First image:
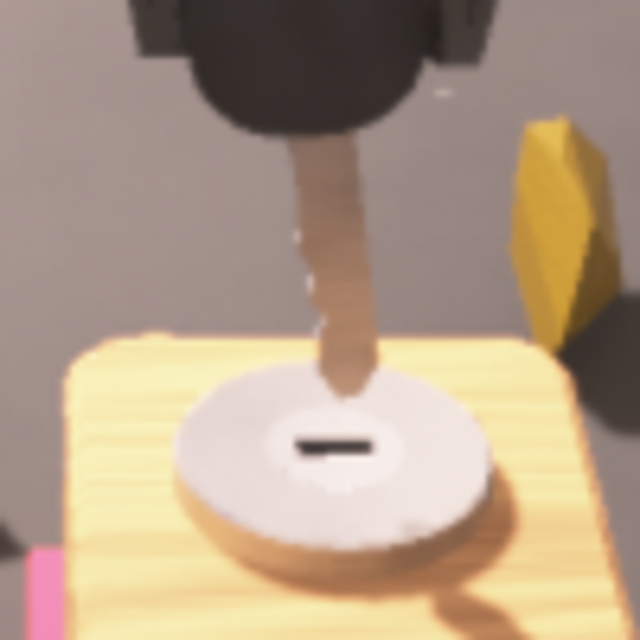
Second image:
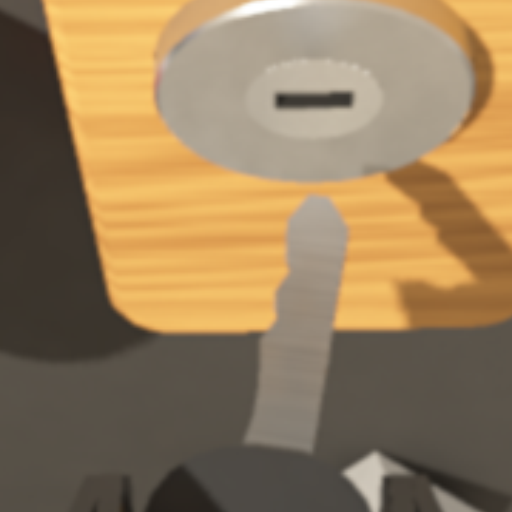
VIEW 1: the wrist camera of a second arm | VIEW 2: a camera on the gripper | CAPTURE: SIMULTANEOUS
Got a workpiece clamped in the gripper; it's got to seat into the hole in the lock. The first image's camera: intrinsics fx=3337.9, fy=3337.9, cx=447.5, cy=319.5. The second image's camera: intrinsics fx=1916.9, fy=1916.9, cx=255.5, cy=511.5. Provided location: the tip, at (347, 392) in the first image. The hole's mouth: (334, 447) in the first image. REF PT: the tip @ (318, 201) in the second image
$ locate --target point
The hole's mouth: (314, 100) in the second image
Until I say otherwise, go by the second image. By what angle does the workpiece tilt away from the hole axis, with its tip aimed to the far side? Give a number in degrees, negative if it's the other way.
4
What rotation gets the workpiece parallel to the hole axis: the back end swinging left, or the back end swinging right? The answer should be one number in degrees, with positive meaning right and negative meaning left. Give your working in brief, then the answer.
Tip at (318, 201)
20 mm back along its center line: (284, 399)
If it were straight, that would be at (321, 407)
The difference has a component of 36.9 px left
At about 11.91 px/mm, that's 36.9 / 11.91 = 3.1 mm
Its back end leans asin(3.1 / 20) = 9° that way, so its tip points right
Answer: 9
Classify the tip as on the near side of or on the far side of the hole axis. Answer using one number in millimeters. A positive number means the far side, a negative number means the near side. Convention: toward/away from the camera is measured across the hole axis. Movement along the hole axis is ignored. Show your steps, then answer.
The second image: tip at (318, 201), hole at (314, 100)
The first image: tip at (347, 392), hole at (334, 447)
Let g be the gap along the axis, d the offset away from the second image's camera, and s the offset to the right in the second image
s ≈ 0.3 mm
In the second image it looks 8.8 mm out along the axis: 0.83 g + 0.56 d = 8.8
In the first image it looks 4.8 mm out along the axis: 0.81 g - 0.58 d + 0.08 s = 4.8
Solving: g = 8.3 mm, d = 3.4 mm
Answer: 3.4
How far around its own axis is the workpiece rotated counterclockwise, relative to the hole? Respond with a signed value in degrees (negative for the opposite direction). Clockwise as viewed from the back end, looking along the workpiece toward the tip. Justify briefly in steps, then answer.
Across its tip, its midline runs from (308, 200) to (329, 203)
Matched to the hole, that would run from (308, 200) to (329, 202)
So it's rolled about 2° clockwise
Answer: -2
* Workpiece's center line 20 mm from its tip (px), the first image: (324, 188)
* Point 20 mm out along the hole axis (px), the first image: (349, 255)
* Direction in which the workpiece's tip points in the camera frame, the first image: [0.08, 0.86, 0.51]
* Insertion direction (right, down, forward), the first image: [-0.08, 0.83, 0.55]
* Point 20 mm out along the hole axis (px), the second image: (316, 301)
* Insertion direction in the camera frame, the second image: [0.00, -0.93, 0.37]
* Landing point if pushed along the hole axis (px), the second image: (317, 121)
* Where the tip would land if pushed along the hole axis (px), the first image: (341, 470)
